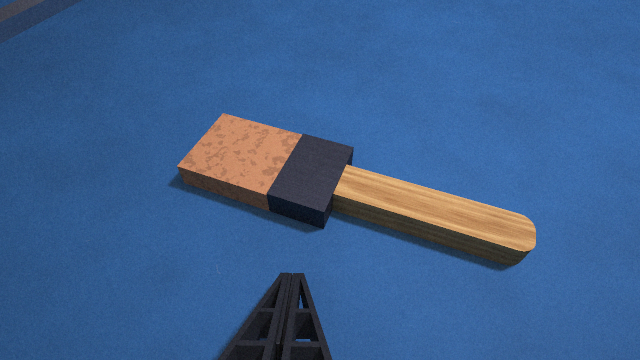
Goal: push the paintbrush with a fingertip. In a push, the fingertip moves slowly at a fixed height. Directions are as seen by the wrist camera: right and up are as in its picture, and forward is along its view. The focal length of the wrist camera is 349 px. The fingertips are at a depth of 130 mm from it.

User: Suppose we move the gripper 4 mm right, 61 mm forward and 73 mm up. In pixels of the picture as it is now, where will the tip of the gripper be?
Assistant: [308, 114]

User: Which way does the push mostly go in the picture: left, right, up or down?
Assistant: up

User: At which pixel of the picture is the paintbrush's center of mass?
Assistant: [326, 182]

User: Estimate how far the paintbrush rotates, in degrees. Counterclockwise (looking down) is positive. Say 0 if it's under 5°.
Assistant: -38
